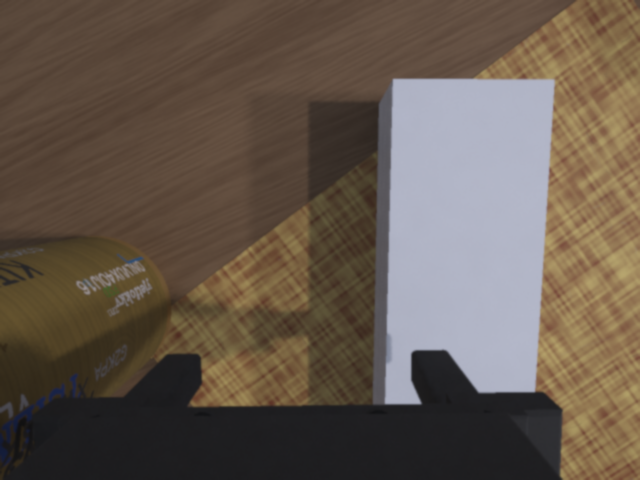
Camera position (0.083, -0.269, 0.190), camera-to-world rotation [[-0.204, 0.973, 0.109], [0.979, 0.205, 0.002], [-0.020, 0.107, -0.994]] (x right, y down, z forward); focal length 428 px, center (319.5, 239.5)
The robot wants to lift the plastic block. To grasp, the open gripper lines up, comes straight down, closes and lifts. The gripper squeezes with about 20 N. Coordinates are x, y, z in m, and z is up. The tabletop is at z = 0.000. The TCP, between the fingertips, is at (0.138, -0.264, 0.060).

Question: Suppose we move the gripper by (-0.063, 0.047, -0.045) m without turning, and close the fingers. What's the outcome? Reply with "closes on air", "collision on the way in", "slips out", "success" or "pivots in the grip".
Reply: success

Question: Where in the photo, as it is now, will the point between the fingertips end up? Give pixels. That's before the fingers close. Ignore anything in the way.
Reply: (457, 199)

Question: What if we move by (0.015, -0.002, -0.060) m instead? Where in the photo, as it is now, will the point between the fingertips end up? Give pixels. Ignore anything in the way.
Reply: (301, 346)

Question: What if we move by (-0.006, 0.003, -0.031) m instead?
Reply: (320, 324)

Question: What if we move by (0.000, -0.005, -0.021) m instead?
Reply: (295, 342)

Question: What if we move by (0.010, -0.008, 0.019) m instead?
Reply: (267, 425)

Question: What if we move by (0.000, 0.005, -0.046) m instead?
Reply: (323, 327)

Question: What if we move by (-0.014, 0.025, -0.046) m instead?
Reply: (376, 305)

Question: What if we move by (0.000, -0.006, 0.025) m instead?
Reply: (279, 404)

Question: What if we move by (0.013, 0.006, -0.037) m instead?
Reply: (318, 365)
